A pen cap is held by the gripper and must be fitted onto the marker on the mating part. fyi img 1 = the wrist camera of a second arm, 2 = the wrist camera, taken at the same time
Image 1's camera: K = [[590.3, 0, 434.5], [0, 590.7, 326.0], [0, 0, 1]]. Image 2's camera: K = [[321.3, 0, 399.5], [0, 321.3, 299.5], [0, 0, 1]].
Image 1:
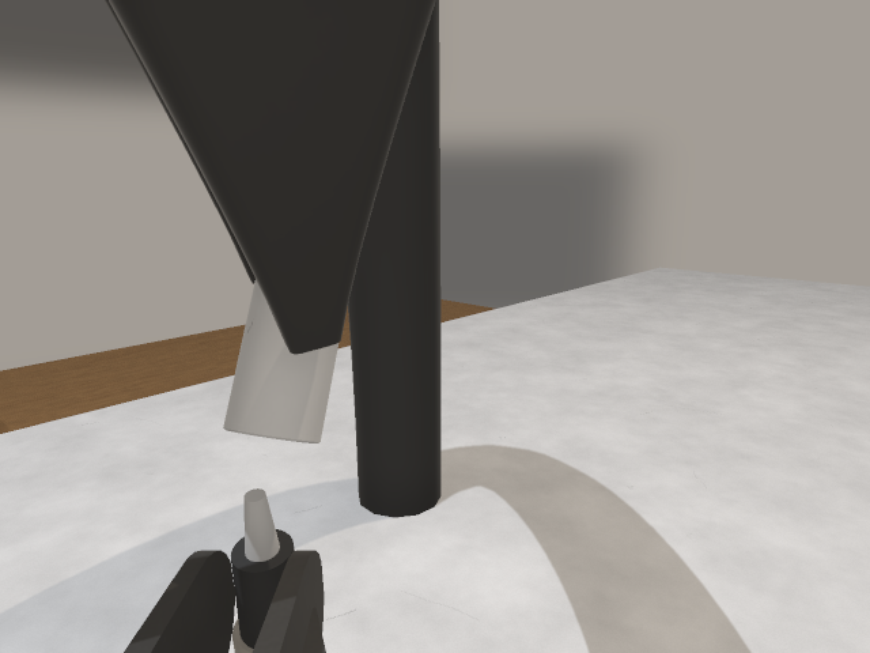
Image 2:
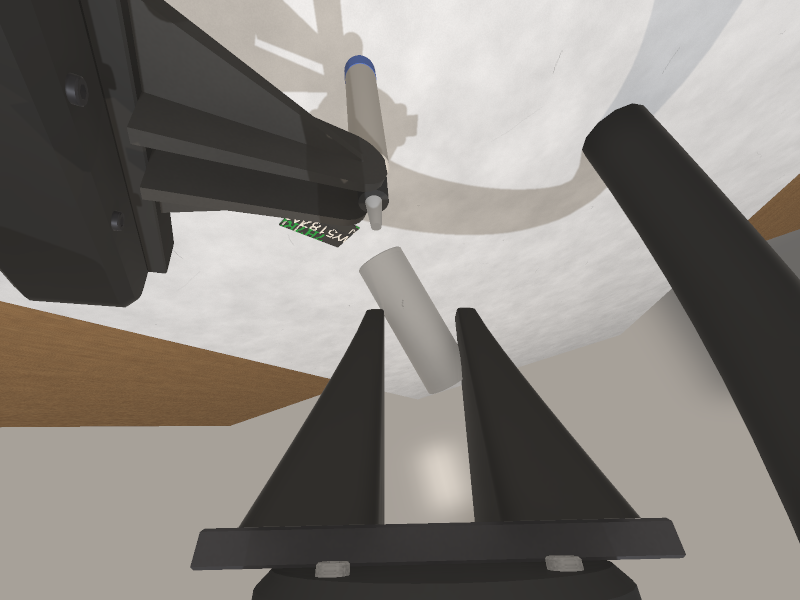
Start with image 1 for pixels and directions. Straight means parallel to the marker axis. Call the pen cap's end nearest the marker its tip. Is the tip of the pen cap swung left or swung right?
It's swung left.
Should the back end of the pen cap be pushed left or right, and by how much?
Left, 19°
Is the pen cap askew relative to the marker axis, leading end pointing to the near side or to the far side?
near side
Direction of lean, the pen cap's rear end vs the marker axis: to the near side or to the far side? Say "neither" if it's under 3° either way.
far side
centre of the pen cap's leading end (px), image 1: (272, 436)
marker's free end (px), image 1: (254, 495)
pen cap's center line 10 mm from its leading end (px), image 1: (285, 372)
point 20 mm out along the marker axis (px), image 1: (238, 381)
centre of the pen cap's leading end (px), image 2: (379, 259)
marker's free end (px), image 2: (376, 226)
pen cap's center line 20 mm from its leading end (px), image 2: (412, 316)
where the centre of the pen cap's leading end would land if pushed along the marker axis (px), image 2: (376, 235)
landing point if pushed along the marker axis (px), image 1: (278, 488)
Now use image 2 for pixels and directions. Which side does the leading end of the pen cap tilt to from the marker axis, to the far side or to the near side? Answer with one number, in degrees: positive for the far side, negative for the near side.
-25
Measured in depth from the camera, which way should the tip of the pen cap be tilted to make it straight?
Away from the camera
